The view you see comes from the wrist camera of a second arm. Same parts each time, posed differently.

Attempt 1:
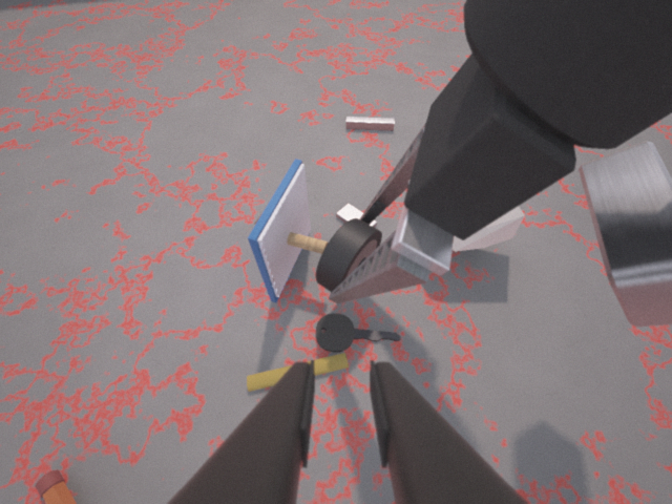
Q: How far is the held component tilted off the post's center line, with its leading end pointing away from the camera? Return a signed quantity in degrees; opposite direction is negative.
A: 10
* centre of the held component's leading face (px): (338, 251)
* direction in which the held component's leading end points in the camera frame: [-0.81, -0.49, 0.32]

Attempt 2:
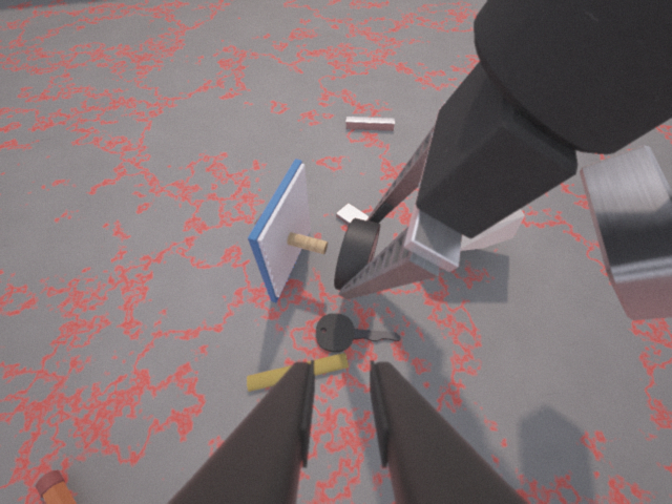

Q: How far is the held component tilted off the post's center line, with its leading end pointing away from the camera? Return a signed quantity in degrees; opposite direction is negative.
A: 0
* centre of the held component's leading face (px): (345, 253)
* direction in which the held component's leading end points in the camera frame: [-0.95, -0.26, 0.17]

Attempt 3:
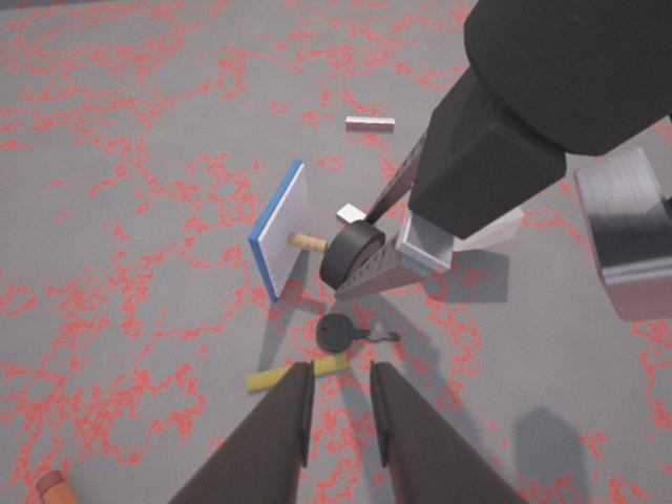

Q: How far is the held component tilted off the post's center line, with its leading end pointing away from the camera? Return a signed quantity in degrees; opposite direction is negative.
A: 13
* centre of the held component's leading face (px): (342, 250)
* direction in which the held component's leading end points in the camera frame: [-0.77, -0.53, 0.37]
